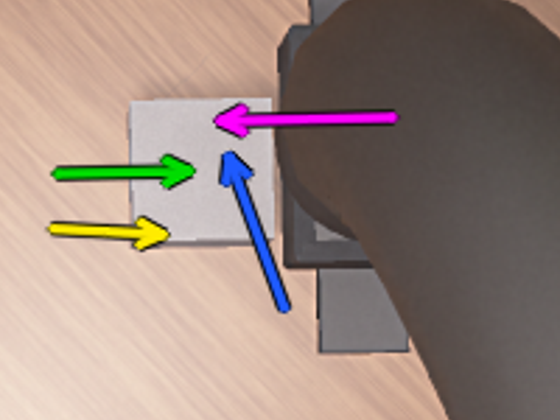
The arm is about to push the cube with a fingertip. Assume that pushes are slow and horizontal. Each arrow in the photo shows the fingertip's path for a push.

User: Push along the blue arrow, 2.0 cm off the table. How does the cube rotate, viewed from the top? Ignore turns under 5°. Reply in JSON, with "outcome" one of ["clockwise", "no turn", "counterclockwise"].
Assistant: {"outcome": "counterclockwise"}
